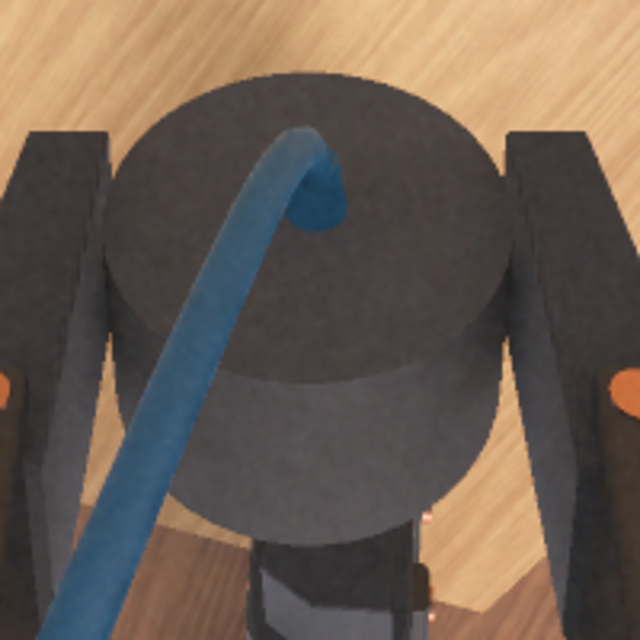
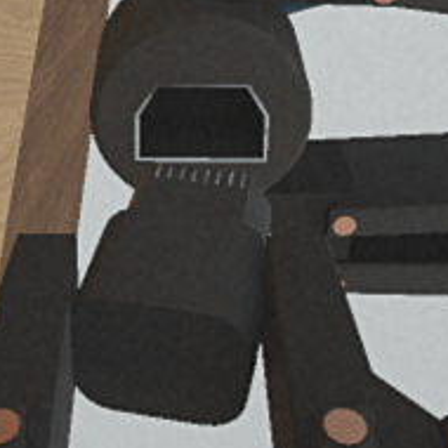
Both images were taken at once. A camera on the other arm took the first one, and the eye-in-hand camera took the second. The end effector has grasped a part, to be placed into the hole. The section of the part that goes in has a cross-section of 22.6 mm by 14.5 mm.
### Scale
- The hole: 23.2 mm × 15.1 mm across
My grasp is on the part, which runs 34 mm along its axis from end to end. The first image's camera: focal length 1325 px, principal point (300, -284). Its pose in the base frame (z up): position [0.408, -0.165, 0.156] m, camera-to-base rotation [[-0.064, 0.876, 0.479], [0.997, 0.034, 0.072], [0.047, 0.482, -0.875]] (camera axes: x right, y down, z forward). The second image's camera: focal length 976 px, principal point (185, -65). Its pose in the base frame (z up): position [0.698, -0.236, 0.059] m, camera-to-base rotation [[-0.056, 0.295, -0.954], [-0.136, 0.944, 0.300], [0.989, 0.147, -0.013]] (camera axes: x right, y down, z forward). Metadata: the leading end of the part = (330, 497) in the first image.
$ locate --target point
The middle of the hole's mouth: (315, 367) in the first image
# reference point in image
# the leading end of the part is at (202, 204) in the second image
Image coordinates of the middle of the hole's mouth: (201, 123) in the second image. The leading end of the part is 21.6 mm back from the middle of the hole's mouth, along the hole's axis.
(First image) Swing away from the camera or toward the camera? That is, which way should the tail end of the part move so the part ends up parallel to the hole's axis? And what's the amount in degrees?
11 deg toward

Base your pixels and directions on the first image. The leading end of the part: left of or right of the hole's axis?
right

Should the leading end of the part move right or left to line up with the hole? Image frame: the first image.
left

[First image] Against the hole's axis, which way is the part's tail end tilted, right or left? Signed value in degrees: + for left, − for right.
-1

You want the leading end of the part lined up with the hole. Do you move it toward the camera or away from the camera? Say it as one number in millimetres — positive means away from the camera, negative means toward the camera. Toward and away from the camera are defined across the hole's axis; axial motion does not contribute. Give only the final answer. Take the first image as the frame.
-0.4

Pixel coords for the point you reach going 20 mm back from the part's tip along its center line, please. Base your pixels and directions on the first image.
(331, 572)

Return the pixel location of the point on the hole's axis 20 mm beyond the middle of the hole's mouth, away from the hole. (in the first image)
(315, 491)

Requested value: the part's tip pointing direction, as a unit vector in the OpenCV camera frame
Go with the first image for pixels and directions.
[-0.02, -0.81, -0.58]

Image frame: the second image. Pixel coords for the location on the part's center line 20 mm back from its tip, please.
(178, 289)

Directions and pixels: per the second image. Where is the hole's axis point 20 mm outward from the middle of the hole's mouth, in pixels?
(205, 189)

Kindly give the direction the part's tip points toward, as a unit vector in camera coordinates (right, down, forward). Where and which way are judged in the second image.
[0.19, -0.36, 0.91]

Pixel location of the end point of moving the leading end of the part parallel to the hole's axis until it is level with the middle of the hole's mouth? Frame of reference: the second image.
(198, 131)

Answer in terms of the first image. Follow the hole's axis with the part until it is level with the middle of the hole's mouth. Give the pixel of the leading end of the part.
(331, 364)

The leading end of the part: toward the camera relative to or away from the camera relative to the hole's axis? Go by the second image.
away

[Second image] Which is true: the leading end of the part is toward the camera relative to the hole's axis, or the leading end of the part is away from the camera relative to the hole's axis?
away
